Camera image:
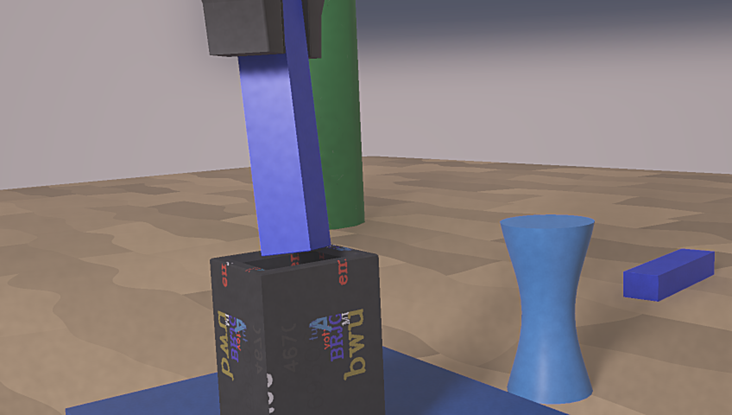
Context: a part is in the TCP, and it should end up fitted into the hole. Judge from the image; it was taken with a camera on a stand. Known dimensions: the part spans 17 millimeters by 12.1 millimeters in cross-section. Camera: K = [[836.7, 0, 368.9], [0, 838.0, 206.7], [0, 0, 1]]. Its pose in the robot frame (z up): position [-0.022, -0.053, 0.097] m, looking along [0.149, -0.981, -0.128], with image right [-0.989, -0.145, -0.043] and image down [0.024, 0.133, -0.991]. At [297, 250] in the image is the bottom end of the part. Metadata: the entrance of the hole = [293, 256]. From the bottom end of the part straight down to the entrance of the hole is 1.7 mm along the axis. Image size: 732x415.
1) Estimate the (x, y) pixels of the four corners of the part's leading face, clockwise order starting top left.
[261, 256], [286, 250], [331, 245], [310, 250]

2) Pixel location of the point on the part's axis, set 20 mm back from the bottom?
[287, 168]

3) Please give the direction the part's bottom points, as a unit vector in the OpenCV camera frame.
[0.12, 0.99, 0.00]

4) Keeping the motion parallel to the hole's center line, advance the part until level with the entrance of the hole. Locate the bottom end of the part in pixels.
[298, 257]

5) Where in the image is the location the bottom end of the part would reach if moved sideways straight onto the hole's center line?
[292, 249]

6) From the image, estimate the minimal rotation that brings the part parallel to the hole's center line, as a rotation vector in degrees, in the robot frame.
[-7, -6, 0]

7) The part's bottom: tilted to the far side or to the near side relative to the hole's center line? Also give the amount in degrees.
8° to the near side

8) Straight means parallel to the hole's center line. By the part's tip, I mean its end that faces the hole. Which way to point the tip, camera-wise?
Away from the camera.

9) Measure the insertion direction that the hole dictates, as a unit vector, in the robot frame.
[0.00, 0.00, -1.00]

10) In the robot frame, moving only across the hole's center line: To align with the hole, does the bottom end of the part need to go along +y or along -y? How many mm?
2.3 mm -y

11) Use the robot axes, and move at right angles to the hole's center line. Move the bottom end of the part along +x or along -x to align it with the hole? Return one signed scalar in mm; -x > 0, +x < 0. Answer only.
-1.7

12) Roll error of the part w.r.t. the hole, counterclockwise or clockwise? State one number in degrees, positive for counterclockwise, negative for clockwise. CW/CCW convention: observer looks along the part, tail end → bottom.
42

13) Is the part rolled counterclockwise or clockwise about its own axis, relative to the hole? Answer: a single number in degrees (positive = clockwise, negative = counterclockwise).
-42

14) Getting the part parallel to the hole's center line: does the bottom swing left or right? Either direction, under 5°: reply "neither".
neither

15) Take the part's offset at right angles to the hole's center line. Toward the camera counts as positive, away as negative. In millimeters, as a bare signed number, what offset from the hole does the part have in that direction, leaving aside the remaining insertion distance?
2.6

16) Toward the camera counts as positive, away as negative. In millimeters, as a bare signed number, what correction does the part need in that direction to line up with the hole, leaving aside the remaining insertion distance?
-2.6
